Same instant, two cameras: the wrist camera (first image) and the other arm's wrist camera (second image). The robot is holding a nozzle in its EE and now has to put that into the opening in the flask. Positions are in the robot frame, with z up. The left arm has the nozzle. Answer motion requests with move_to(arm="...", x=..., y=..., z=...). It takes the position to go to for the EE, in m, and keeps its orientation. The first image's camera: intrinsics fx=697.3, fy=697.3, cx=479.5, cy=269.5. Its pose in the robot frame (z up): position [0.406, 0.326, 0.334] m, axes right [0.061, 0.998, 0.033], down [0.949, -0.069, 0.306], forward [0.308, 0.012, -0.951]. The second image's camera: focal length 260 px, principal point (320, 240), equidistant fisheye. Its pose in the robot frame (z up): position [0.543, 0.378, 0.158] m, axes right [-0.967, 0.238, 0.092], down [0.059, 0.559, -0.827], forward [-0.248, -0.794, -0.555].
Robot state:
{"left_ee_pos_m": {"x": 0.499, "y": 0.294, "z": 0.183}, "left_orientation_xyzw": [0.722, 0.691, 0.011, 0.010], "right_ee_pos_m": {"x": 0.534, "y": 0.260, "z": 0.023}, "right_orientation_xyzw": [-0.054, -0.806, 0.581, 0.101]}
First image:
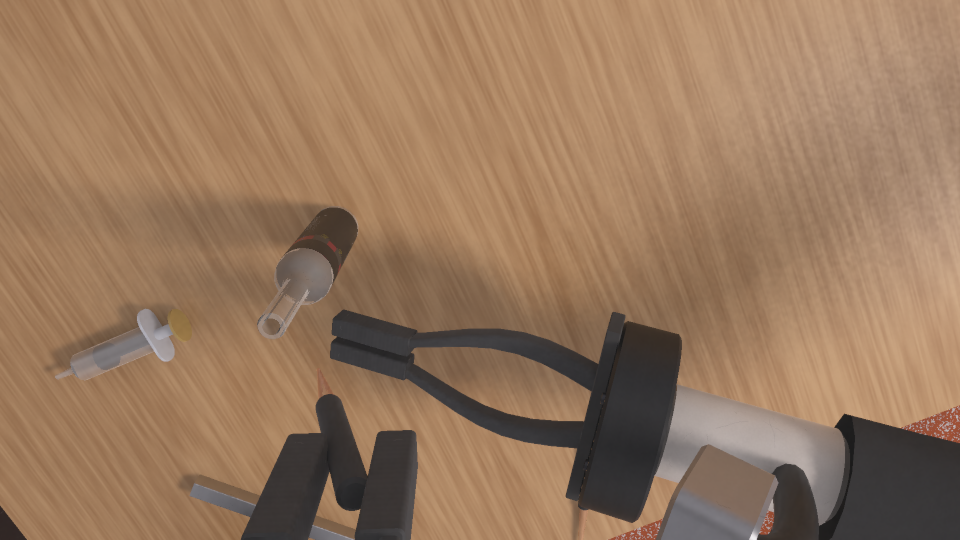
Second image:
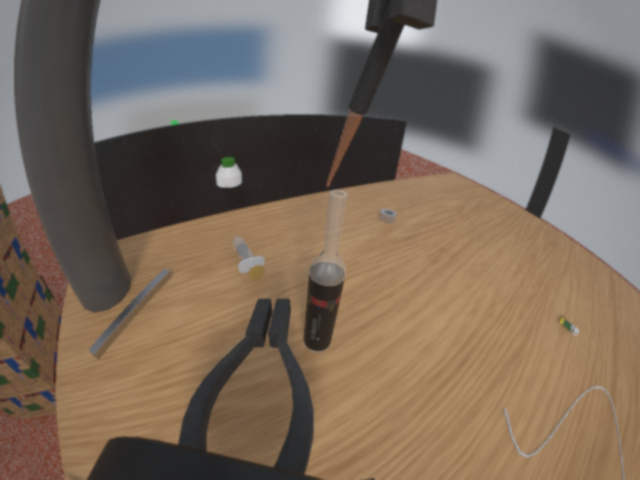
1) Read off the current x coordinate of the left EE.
0.499 m
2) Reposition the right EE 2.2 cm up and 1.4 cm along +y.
move_to(arm="right", x=0.534, y=0.274, z=0.045)
